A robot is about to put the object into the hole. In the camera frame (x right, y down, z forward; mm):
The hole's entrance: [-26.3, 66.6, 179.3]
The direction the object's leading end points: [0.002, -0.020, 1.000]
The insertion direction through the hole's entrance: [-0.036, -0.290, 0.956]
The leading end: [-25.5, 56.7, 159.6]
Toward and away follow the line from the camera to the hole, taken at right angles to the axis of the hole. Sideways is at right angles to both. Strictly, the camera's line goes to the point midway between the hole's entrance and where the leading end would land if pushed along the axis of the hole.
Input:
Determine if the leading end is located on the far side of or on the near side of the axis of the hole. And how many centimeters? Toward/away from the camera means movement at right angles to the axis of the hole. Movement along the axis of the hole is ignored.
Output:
Near side, 1.50 cm
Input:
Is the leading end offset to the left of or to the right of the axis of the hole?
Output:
Left
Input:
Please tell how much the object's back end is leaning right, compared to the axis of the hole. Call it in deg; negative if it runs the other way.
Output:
-5
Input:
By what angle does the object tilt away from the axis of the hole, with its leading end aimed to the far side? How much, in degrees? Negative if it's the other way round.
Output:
15
